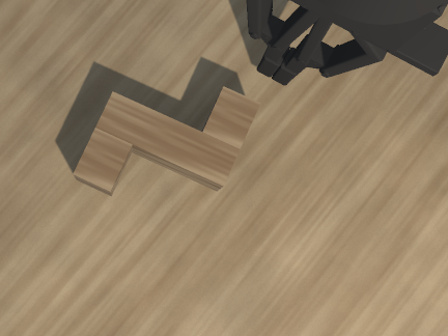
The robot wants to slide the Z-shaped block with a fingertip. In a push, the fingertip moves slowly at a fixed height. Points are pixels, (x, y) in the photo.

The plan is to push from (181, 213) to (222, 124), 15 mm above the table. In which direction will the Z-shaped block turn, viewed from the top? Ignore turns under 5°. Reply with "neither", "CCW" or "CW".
CCW
